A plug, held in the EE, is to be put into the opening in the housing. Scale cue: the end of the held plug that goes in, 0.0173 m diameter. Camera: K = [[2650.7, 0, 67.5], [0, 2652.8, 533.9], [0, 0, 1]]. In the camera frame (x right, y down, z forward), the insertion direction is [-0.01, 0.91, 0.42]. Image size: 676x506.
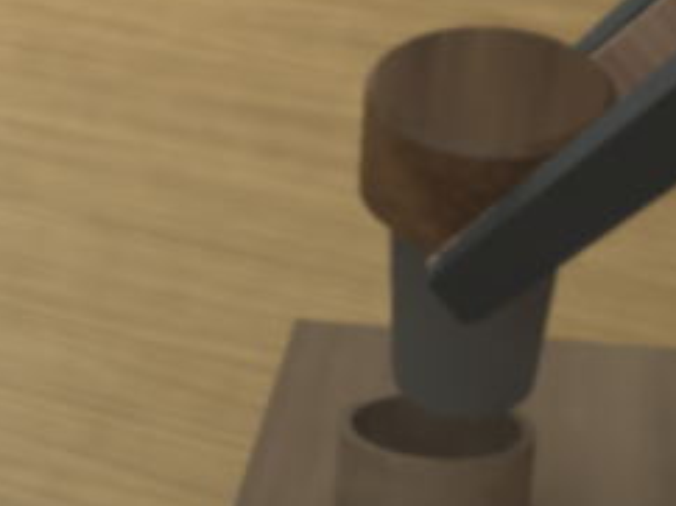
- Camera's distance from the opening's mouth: 28.3 cm
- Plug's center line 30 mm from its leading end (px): (487, 125)

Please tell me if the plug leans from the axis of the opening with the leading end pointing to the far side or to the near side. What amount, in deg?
Far side, 15°

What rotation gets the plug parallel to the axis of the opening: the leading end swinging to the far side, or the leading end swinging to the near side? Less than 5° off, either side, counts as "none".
Near side

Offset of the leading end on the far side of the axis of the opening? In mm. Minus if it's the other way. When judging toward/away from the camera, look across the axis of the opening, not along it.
-0.3
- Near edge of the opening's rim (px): (433, 458)
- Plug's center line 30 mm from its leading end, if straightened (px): (485, 93)
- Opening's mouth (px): (436, 425)
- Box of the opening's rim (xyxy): [350, 393, 523, 459]
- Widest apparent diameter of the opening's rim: 173 px
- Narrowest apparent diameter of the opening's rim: 65 px
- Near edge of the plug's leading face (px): (459, 417)
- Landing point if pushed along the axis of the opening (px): (458, 428)
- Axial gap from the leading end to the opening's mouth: 6.0 mm
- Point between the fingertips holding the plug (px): (453, 244)
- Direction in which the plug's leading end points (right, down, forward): [0.02, 0.77, 0.64]
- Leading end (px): (463, 374)
